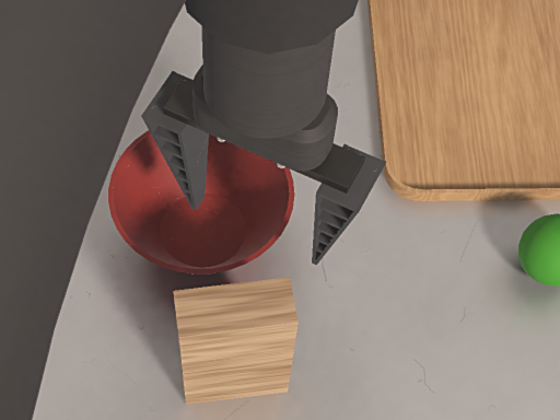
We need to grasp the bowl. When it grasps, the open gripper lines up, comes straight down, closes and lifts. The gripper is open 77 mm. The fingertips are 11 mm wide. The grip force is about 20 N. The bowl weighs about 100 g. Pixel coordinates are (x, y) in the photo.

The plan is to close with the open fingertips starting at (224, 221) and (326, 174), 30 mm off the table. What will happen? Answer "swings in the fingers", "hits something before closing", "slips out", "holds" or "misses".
swings in the fingers
